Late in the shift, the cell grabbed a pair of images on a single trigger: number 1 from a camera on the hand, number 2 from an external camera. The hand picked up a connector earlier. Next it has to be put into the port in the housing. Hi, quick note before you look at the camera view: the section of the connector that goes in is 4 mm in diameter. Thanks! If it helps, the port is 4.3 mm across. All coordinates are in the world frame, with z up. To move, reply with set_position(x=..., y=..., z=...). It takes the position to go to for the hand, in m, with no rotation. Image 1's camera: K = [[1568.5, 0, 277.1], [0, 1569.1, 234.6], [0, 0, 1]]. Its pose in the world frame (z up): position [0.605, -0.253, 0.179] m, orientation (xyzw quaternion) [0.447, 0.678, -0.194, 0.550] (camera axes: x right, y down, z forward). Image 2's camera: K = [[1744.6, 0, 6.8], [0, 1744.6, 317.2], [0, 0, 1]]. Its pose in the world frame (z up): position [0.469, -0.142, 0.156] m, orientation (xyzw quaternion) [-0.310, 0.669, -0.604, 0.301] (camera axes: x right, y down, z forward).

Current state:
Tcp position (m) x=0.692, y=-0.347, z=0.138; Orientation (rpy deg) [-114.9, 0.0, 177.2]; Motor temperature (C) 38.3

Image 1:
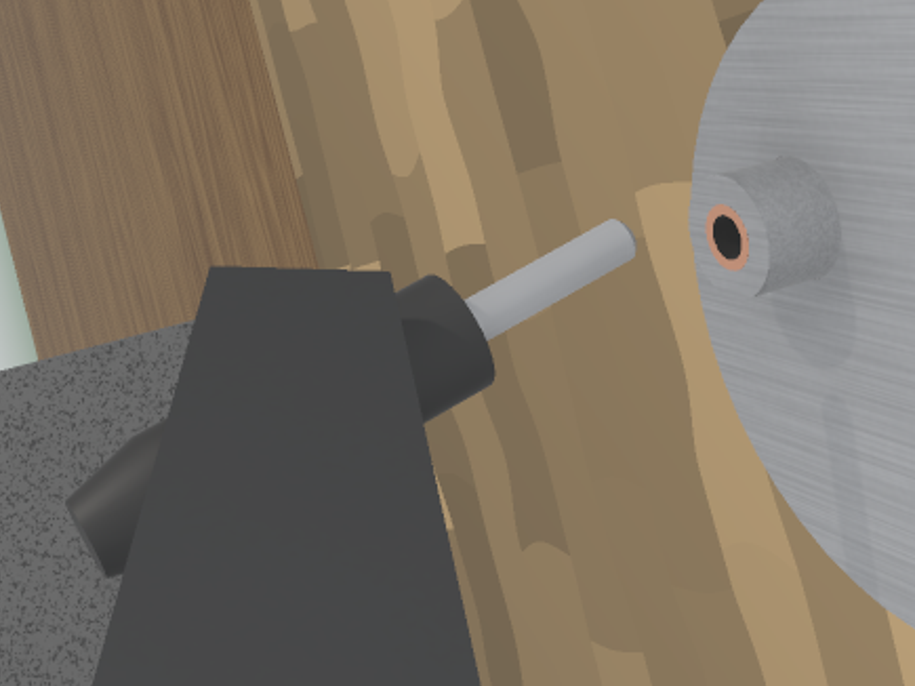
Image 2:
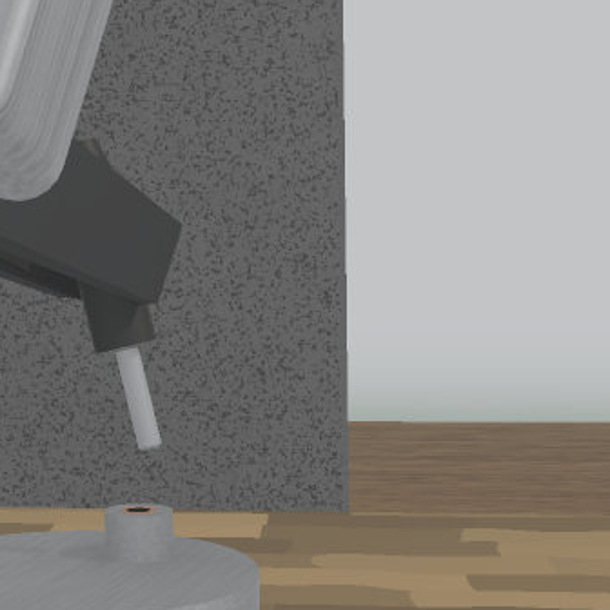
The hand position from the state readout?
x=0.692, y=-0.347, z=0.138
